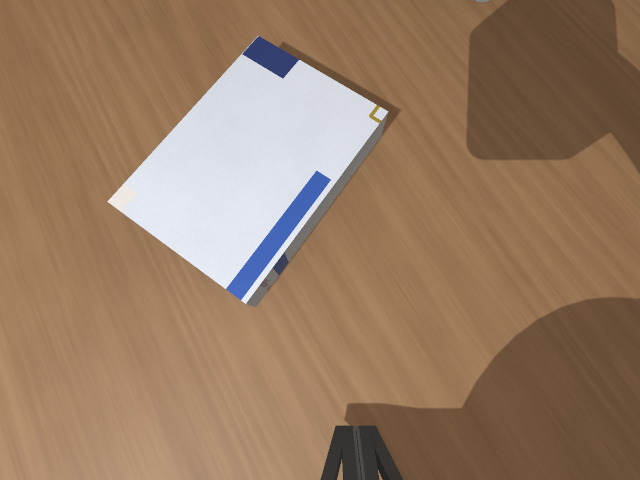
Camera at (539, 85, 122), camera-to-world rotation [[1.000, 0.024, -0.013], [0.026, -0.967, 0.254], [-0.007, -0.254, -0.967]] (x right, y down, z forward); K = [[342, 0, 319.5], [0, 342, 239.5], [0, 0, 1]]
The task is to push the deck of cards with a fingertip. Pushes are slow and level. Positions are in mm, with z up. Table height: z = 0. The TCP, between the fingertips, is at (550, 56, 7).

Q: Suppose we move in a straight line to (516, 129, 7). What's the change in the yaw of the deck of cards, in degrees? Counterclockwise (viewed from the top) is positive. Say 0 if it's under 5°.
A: -17

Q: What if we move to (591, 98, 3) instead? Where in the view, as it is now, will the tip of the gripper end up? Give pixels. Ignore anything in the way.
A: (472, 295)

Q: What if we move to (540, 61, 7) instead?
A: (324, 410)
